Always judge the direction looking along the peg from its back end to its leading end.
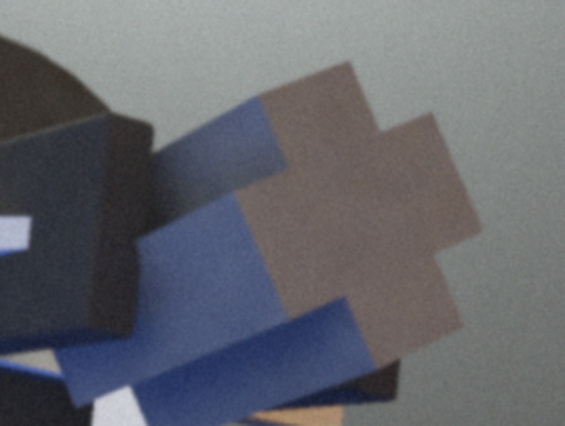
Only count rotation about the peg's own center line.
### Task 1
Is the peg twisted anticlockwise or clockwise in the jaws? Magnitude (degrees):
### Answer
Clockwise, 29°
